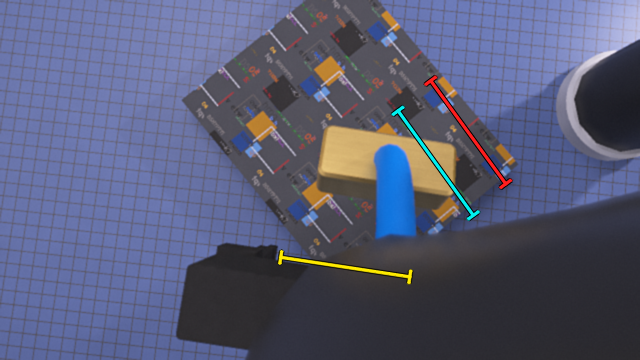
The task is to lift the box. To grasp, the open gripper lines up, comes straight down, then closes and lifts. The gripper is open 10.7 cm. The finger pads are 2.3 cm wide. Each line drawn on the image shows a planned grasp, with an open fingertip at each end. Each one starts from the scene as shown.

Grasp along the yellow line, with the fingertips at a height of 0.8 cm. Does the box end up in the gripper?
No.

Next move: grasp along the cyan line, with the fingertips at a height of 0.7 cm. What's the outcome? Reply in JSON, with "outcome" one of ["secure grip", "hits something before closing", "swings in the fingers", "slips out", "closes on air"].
{"outcome": "hits something before closing"}
